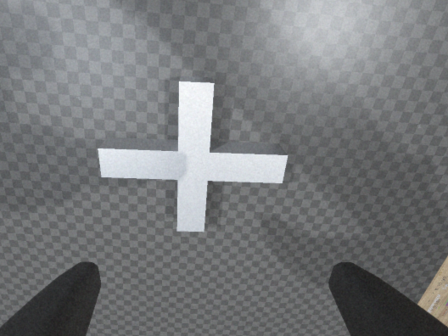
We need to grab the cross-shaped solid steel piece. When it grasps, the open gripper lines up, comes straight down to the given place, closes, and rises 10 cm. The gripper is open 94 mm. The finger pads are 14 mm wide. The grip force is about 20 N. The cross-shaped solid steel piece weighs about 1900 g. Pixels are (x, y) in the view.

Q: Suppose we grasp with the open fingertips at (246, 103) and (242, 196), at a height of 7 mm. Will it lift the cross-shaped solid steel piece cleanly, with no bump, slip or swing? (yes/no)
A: no
